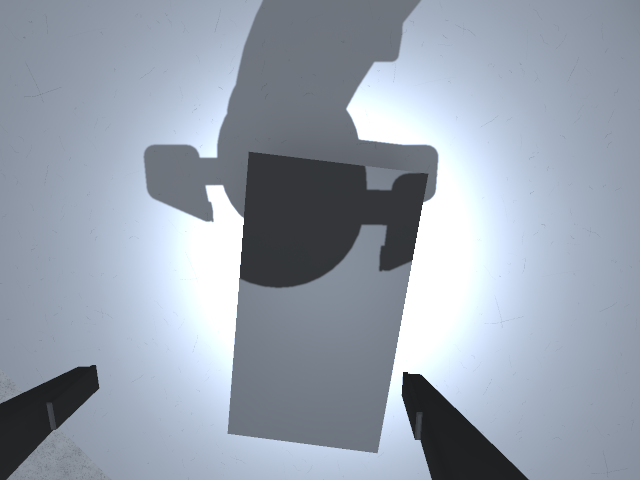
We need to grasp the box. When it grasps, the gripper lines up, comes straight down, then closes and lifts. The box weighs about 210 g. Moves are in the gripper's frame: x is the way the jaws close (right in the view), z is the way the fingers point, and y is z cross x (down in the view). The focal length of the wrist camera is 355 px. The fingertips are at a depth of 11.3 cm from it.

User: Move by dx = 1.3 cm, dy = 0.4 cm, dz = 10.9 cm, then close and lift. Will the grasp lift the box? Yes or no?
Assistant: No
